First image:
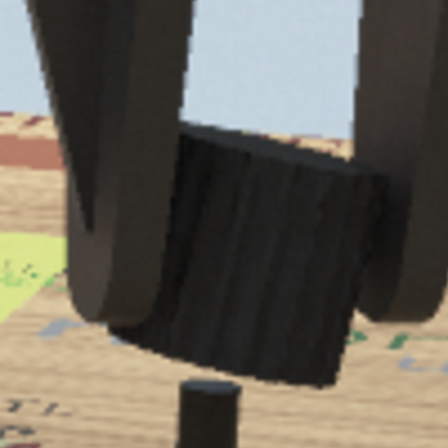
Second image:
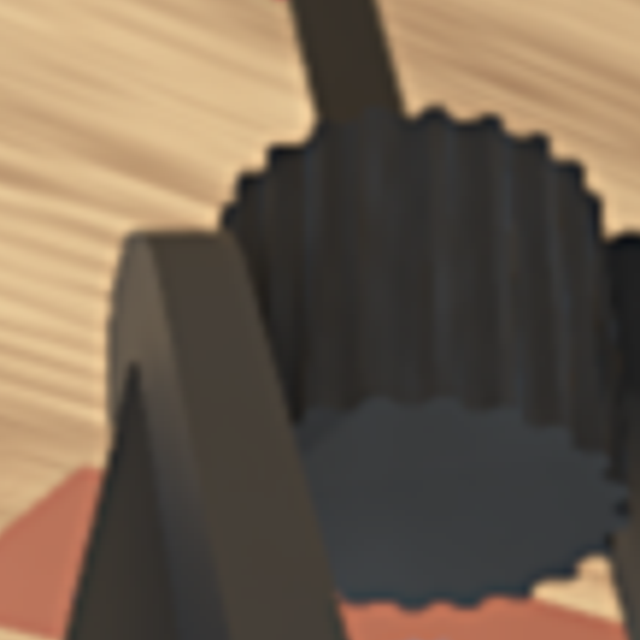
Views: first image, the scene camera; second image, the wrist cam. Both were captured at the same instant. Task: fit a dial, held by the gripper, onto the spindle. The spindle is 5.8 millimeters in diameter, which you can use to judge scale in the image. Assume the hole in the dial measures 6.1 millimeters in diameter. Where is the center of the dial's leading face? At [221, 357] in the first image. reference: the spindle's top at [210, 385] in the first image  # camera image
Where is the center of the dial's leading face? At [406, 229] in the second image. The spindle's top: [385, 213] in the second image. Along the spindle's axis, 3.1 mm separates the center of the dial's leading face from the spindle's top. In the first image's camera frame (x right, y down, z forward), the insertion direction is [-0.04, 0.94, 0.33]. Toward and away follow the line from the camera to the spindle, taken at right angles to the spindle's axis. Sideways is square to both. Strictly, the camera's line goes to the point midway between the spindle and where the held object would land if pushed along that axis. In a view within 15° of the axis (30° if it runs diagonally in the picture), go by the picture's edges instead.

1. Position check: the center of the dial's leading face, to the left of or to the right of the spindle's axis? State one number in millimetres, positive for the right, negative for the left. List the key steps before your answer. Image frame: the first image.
Leading end at [221, 357], spindle at [210, 385]
Gap along the axis ≈ 3.1 mm
Pushed straight on, it lands at [218, 390]
Its miss has a component of 8.4 px to the right
Scale that way ≈ 10.72 px/mm
Offset = 8.4 / 10.72 = 0.8 mm
Answer: 0.8
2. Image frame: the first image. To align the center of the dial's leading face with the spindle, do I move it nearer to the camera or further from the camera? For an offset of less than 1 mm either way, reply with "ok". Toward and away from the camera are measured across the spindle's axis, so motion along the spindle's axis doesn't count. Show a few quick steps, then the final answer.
The first image: leading end at [221, 357], spindle at [210, 385]
The second image: leading end at [406, 229], spindle at [385, 213]
Let g be the gap along the axis, d the offset away from the first image's camera, and s the offset to the right in the first image
s ≈ 0.8 mm
In the first image it looks 2.6 mm out along the axis: 0.98 g + 0.2 d = 2.6
In the second image it looks 0.9 mm across the axis (right is positive): -0.66 d - 0.75 s = 0.9
Solving: g = 3.1 mm, d = -2.3 mm
Answer: Further
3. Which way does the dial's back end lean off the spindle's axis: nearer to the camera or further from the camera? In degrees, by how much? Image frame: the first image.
4° further
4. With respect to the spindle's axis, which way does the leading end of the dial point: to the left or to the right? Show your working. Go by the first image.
Leading end at [221, 357]
10 mm back along its center line: [247, 252]
If it were straight, that would be at [229, 250]
The difference has a component of 18.6 px to the right
At about 10.86 px/mm, that's 18.6 / 10.86 = 1.7 mm
Its back end leans asin(1.7 / 10) = 10° that way, so its leading end points to the left
Answer: Left
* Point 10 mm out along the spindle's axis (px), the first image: [218, 279]
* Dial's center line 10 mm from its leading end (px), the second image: [408, 365]
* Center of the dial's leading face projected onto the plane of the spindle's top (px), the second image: [395, 188]
